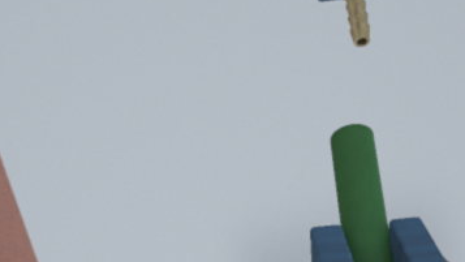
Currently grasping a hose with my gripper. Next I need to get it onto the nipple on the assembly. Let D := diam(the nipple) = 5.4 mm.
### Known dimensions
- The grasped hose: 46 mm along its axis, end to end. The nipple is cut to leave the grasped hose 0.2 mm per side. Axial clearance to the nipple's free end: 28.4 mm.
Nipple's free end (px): (362, 41)
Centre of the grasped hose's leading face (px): (351, 136)
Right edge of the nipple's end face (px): (370, 39)
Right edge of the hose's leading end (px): (373, 132)
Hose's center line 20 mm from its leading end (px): (361, 205)
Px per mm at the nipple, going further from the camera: 2.5
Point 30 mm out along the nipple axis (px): (378, 139)
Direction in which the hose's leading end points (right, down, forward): [-0.04, -0.91, 0.41]
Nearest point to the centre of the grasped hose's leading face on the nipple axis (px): (377, 134)
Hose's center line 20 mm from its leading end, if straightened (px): (362, 208)
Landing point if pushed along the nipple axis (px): (337, 44)

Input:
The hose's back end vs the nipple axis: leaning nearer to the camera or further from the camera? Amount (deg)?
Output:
4.4° nearer

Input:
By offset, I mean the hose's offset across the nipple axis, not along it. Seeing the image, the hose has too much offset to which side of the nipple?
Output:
The left

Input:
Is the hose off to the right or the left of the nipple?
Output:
It's off to the left.

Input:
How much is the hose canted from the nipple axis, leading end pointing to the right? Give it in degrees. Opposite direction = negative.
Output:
0.4

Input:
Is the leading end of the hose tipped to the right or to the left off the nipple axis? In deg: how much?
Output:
0.4° right
